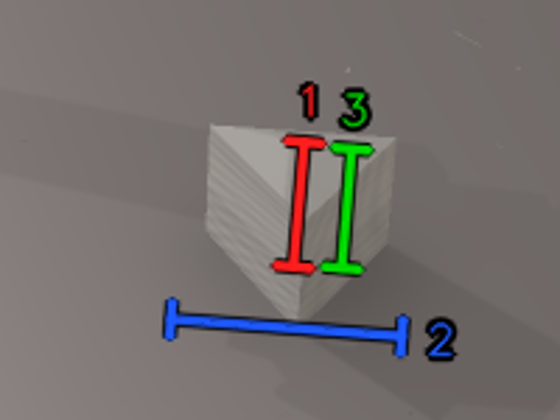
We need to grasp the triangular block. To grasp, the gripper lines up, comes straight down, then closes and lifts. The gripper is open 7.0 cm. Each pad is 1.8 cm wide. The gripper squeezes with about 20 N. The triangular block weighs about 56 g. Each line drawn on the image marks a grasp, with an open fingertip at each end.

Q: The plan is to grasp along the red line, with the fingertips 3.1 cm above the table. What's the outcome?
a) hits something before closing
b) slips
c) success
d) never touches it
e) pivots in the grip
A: c
